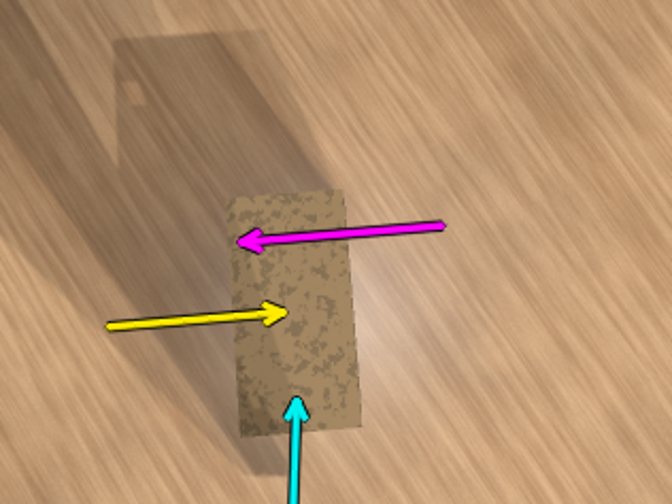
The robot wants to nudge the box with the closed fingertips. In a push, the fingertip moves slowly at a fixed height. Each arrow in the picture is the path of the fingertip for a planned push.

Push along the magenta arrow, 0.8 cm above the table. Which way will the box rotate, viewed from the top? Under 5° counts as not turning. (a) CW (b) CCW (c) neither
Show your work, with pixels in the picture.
The push goes from (441, 225) to (242, 242).
In the picture, it goes mostly left.
The center of mass is at (297, 311).
The push's line passes above the center of mass.
Pushing left, above the center of mass, turns it counterclockwise.
Answer: b
